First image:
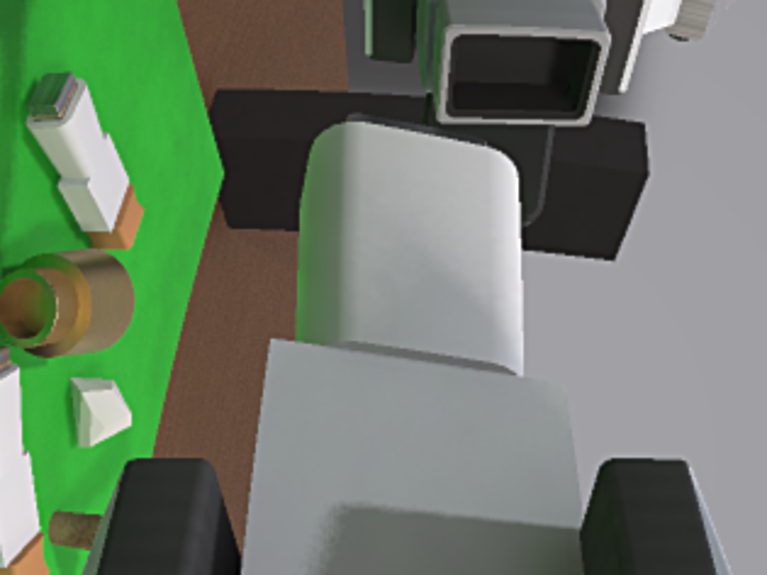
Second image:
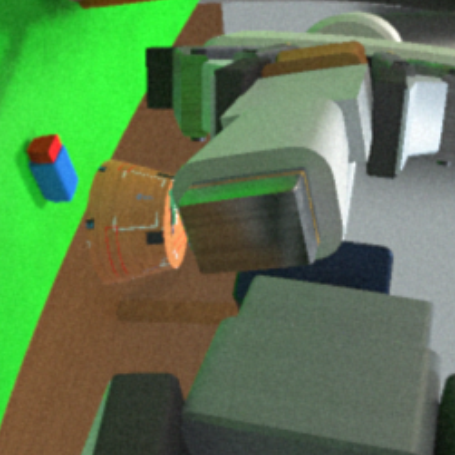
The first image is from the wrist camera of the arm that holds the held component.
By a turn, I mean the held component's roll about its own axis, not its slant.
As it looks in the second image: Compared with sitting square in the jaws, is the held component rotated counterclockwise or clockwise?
counterclockwise
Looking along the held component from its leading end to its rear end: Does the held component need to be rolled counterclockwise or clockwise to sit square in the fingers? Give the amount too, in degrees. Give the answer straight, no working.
clockwise, 13 degrees
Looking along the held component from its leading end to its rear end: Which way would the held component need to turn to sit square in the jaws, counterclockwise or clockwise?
clockwise
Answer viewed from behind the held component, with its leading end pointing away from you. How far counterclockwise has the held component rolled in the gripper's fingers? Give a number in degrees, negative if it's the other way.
-13
